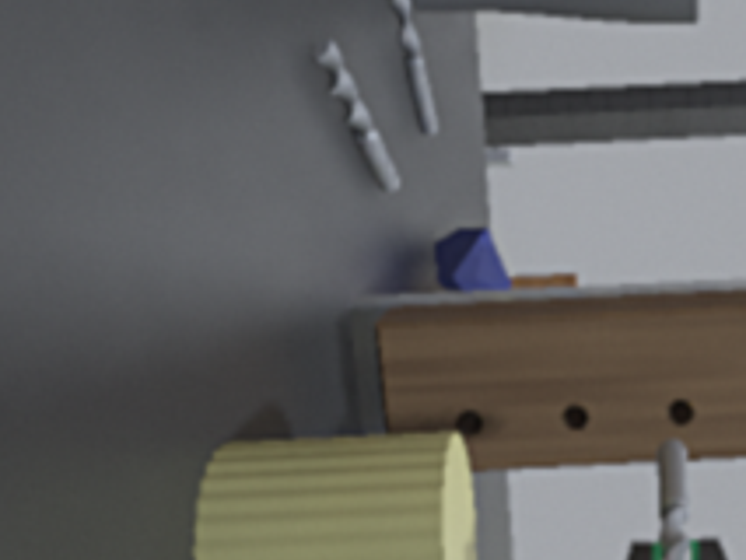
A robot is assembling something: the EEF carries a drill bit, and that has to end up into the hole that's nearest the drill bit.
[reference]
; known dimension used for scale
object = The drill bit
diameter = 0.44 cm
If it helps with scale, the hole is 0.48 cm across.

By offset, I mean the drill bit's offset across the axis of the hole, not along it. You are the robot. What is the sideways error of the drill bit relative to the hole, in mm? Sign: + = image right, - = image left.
-2 mm
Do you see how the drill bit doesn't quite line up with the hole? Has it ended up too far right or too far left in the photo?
It's ended up too far left.
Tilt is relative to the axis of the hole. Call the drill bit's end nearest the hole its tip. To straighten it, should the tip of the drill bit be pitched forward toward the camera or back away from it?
The tip should be pitched back away from the camera.
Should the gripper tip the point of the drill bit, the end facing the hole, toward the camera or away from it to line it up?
Away from it
